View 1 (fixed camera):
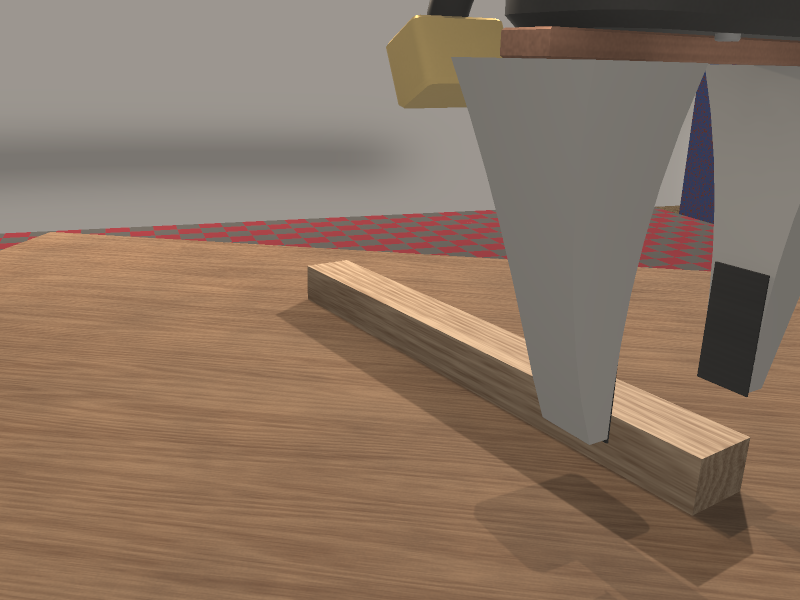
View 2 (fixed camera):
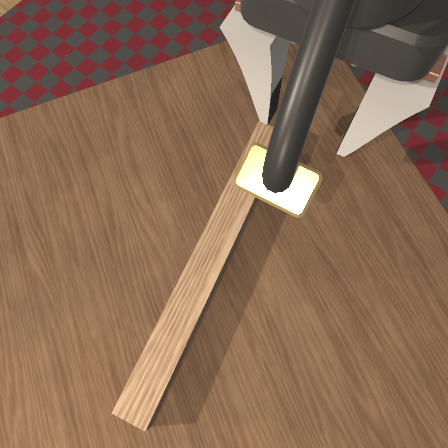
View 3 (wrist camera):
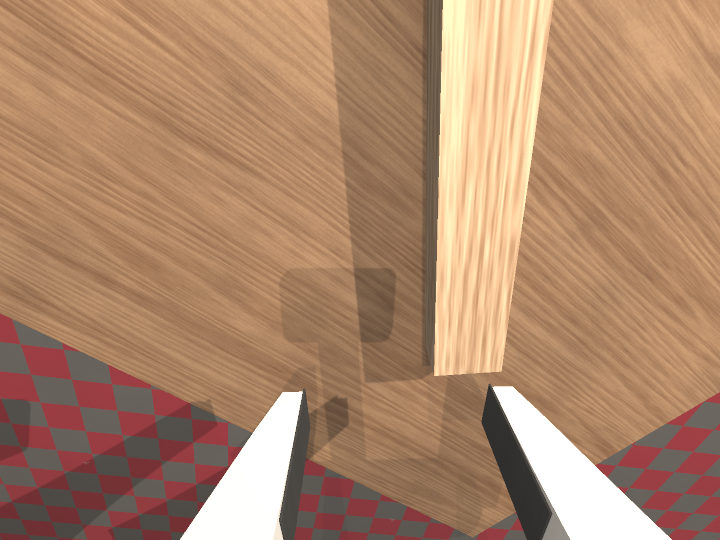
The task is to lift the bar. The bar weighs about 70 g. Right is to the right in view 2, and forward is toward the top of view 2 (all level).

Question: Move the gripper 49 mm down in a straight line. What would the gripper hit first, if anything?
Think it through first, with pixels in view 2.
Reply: Path of the gripper's tip: [305, 131] to [295, 162]
Height above the table: 37 mm to -11 mm
After 19 mm, a finger hits the bar at [272, 126].
Answer: The bar
